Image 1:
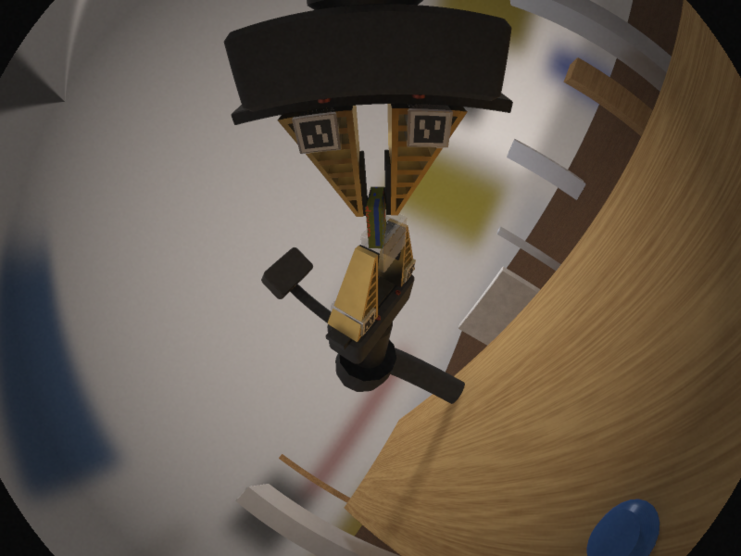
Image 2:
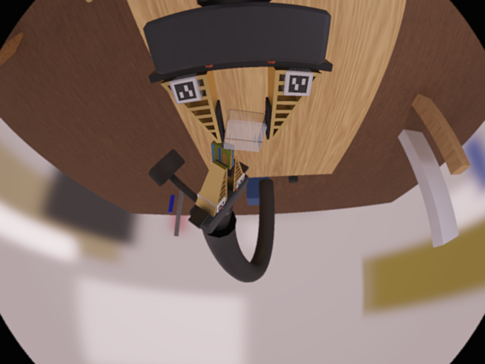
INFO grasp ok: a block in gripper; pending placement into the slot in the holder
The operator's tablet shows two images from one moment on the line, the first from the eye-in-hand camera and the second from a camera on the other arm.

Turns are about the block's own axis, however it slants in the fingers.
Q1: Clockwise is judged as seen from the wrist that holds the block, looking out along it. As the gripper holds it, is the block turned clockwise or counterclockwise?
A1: clockwise

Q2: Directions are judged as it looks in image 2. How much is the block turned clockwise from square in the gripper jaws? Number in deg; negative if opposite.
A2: -7
